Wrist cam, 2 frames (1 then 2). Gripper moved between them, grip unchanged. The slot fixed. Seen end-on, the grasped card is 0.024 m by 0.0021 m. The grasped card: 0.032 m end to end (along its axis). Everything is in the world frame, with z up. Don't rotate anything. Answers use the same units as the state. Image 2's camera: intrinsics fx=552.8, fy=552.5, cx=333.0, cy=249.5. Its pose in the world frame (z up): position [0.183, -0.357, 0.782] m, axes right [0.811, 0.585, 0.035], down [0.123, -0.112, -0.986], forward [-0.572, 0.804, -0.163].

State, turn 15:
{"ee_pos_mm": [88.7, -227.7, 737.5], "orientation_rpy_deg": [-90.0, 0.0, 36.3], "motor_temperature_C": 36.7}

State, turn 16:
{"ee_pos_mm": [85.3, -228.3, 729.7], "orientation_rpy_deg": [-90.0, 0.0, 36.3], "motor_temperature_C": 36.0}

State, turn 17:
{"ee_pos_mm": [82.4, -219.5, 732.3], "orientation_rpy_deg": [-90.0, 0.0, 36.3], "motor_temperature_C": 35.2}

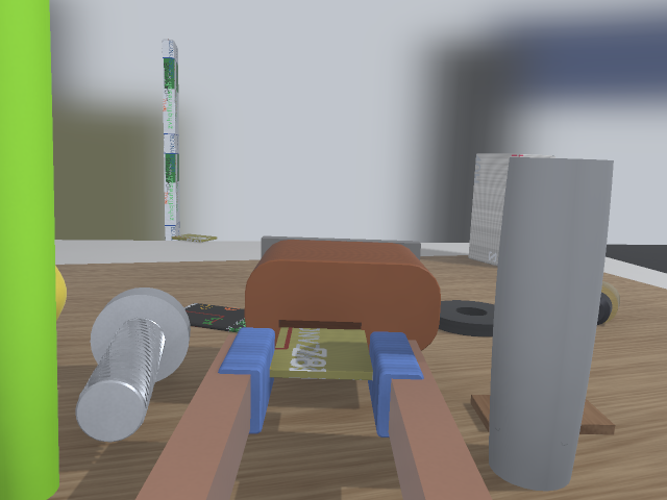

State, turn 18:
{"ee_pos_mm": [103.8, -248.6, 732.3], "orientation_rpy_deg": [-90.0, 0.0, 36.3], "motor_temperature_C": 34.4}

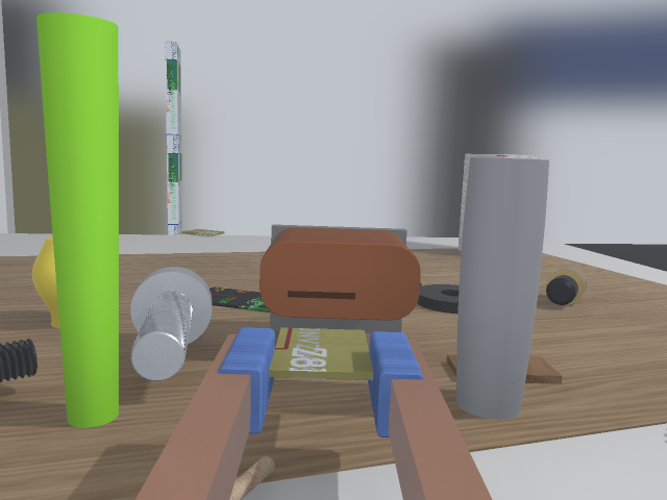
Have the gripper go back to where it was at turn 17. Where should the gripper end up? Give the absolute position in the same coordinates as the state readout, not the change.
[82.4, -219.5, 732.3]
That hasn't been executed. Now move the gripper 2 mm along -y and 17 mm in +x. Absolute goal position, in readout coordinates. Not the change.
[120.8, -250.6, 732.3]
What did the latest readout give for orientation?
[-90.0, 0.0, 36.3]
